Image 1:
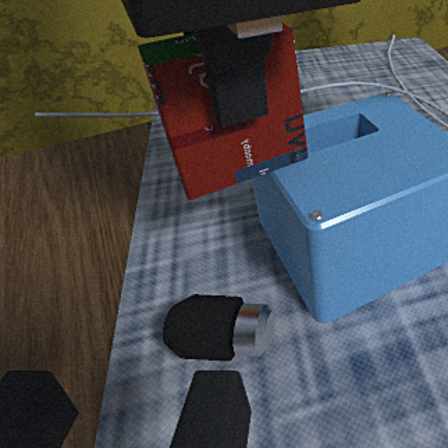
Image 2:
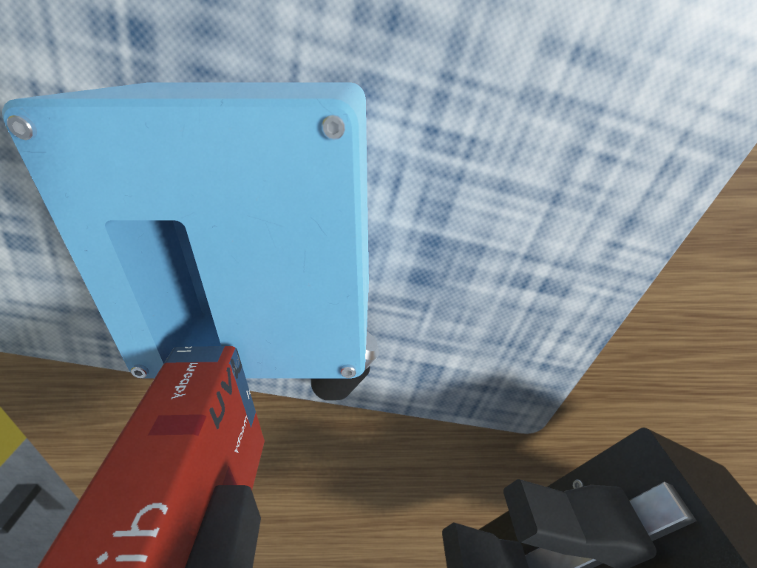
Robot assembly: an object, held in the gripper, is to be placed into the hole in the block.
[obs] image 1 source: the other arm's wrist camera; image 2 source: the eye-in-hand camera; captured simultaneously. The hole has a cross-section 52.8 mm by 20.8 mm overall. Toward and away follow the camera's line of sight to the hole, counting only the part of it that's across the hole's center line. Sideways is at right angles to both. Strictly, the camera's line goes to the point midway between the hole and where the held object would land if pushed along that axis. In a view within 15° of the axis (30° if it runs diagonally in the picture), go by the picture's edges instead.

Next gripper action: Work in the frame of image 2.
Tilt the object's tail end 2 deg left, pivoting on its leading end. Shift the object 28 mm left and 29 mm to the near side. Then push it straight in.
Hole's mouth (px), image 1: (323, 135)
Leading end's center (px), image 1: (245, 165)
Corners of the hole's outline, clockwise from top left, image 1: (263, 140), (360, 112), (380, 130), (279, 163)
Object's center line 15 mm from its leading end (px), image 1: (239, 137)
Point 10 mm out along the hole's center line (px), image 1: (321, 117)
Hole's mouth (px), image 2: (173, 304)
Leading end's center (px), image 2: (223, 400)
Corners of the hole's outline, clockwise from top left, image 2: (102, 220), (183, 220), (228, 369), (165, 369)
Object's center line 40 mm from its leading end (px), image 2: (173, 528)
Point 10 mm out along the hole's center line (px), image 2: (156, 326)
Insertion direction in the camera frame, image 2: [0.00, -0.53, 0.85]
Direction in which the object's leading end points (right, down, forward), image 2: [-0.02, -0.56, 0.83]
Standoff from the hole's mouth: 1 mm
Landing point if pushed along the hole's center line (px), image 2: (224, 397)
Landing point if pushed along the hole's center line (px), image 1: (245, 167)
